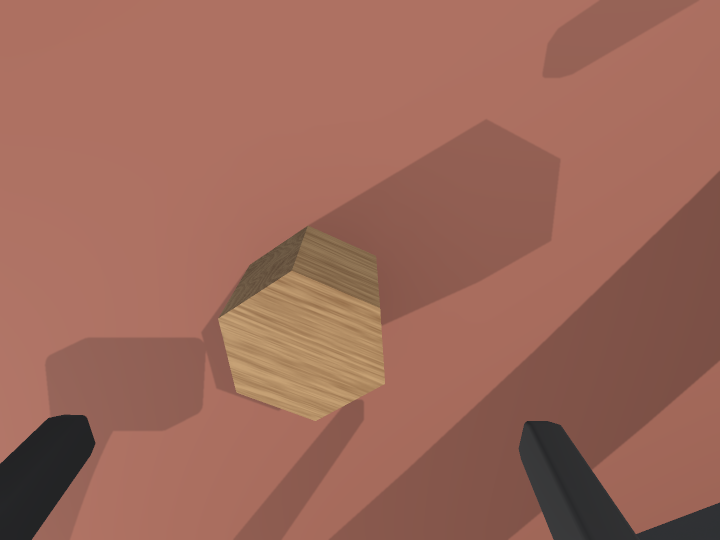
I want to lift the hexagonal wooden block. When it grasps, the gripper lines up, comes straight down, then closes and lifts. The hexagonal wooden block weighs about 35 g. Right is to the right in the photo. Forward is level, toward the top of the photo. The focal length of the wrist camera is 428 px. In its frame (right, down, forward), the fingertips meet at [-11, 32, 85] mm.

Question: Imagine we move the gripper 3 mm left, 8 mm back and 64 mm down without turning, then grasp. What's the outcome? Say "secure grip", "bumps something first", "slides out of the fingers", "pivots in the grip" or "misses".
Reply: secure grip
